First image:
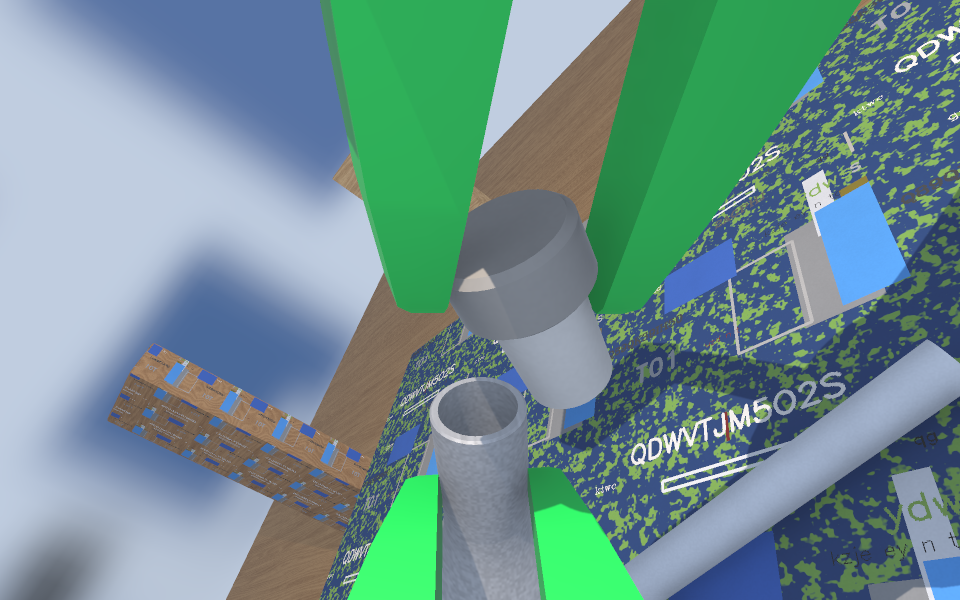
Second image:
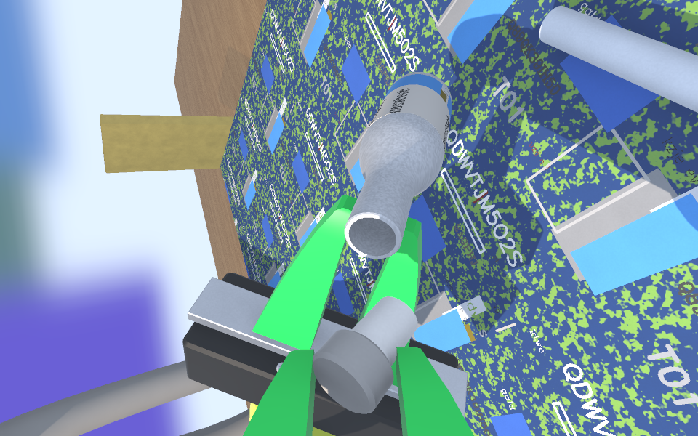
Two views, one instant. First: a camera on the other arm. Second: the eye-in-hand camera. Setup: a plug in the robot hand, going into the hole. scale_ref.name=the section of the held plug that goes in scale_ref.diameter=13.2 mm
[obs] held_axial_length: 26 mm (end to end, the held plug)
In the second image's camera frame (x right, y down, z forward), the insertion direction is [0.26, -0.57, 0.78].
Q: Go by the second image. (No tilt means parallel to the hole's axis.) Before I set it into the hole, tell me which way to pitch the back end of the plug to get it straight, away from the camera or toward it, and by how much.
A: Toward the camera by 4°

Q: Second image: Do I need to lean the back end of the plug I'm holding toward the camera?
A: Yes.

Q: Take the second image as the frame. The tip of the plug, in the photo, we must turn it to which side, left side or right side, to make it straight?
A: left

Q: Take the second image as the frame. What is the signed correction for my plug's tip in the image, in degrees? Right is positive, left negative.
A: -21°

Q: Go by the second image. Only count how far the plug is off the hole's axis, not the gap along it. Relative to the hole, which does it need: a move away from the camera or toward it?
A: toward

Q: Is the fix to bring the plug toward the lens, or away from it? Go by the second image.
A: Toward the lens, 12.0 mm.
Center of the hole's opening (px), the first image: (477, 406)
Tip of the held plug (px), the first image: (569, 373)
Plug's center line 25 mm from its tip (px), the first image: (502, 238)
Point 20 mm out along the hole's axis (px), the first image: (469, 309)
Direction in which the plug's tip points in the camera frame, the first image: [0.41, 0.71, 0.57]
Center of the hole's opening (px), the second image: (372, 237)
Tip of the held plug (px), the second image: (397, 315)
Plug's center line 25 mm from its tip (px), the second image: (342, 382)
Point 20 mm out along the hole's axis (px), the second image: (355, 286)
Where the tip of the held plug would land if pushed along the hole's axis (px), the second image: (405, 278)
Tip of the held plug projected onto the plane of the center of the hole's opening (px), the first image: (567, 446)
